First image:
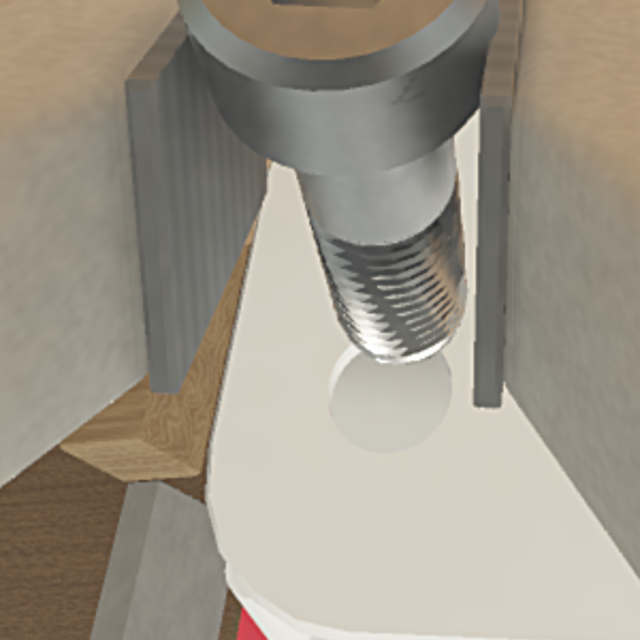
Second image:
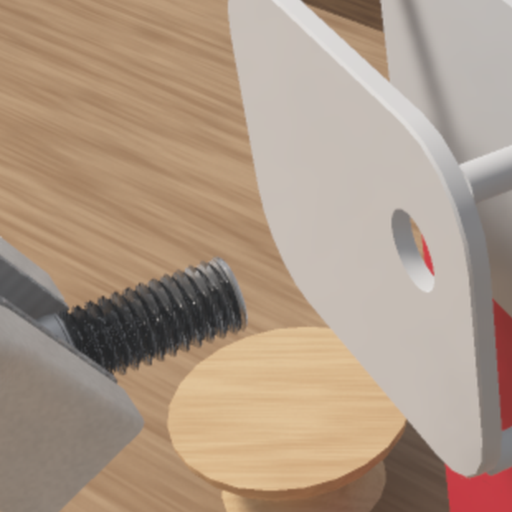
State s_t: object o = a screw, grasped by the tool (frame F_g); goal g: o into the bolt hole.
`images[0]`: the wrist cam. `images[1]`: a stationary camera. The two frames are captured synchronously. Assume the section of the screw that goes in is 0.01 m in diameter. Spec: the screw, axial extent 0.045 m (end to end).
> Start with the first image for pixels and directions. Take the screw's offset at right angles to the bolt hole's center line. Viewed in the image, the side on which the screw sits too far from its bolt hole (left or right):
Right
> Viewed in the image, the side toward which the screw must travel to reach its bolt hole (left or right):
Left
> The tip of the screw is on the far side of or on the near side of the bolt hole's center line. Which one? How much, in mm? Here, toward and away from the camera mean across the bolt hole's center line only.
2.5 mm to the near side
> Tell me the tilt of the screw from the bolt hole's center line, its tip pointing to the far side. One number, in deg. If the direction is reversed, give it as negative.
1.5
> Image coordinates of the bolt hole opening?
(390, 388)
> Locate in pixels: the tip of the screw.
(402, 301)
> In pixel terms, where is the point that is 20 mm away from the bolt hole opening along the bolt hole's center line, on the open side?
(370, 297)
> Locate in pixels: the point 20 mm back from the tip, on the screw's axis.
(380, 178)
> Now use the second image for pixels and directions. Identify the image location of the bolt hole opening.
(412, 250)
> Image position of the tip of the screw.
(231, 293)
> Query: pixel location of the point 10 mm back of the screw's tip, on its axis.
(154, 320)
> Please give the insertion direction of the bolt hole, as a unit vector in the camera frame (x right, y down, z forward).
[0.85, -0.37, 0.38]
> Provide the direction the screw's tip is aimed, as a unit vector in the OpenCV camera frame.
[0.85, -0.35, 0.40]
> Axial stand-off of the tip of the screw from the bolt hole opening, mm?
23.4 mm
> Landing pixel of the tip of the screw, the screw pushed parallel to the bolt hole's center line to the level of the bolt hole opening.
(400, 228)
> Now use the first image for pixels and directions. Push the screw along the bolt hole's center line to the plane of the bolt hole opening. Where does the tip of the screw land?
(420, 408)
